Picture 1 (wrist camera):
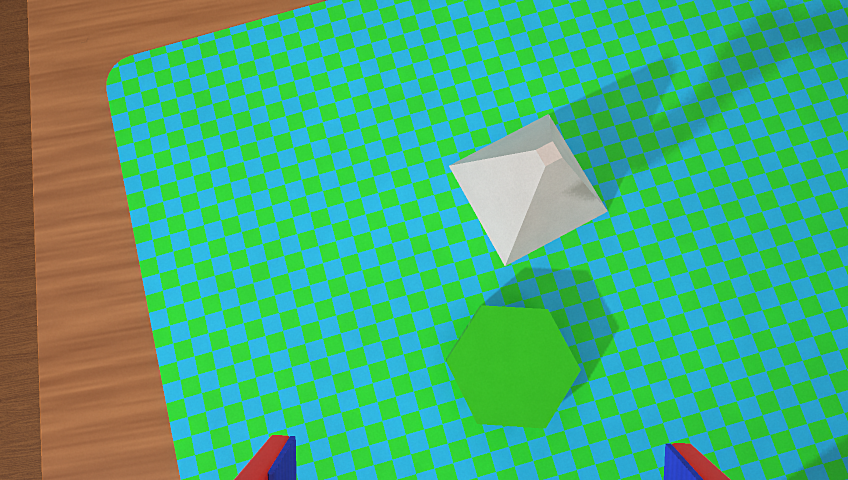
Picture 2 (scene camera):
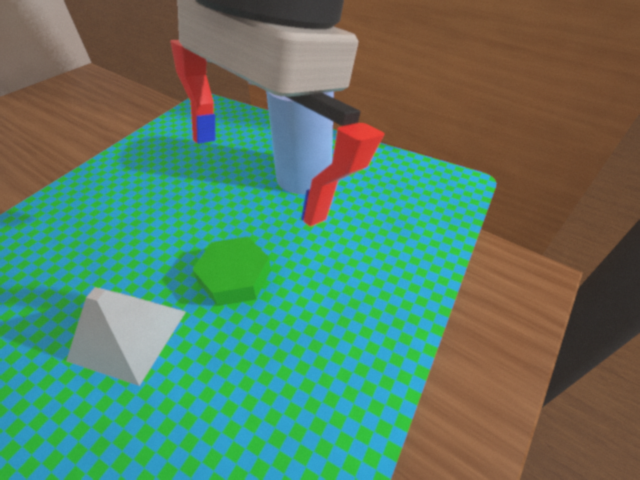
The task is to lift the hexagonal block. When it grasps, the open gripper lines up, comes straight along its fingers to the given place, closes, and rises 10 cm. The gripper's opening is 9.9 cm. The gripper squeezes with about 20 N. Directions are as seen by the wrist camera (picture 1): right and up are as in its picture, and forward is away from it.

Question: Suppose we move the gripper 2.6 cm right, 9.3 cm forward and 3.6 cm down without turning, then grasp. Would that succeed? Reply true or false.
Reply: false

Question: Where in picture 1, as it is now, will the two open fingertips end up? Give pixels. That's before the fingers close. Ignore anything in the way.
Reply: (403, 450) and (624, 455)

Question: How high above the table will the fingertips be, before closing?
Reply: 0.6 cm
